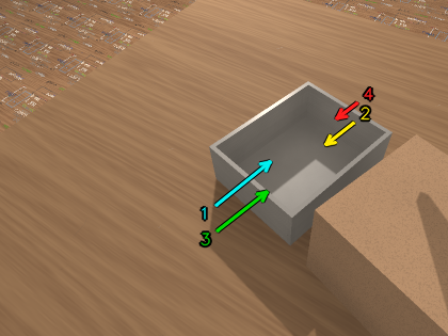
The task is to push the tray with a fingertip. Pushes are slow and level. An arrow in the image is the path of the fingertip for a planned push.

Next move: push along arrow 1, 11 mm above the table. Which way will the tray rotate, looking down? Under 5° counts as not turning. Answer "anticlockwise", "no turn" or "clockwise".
clockwise
